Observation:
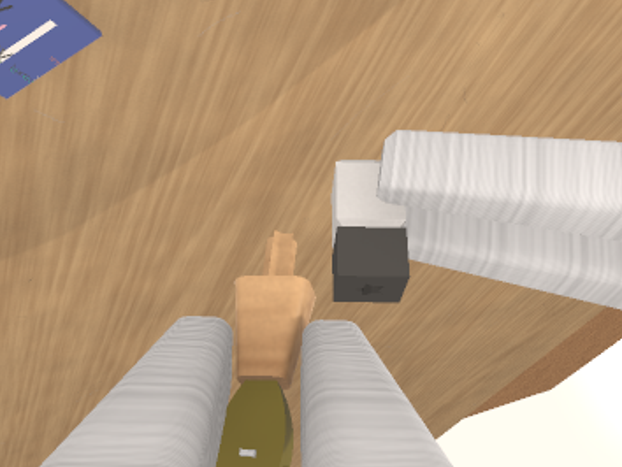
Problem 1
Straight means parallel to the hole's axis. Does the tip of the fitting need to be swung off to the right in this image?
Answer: No.
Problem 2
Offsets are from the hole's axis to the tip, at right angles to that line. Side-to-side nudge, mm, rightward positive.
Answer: 13.7 mm
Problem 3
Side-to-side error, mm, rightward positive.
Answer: -13.7 mm
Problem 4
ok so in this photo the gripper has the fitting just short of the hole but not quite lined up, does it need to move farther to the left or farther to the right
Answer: farther to the right
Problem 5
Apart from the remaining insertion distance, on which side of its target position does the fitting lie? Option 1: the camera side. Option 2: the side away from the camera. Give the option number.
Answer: 1
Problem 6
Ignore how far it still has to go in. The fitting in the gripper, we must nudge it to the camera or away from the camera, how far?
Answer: Away from the camera, 25.2 mm.
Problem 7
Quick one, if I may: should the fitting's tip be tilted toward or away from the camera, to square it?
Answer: Toward
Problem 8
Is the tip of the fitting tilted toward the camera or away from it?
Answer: away
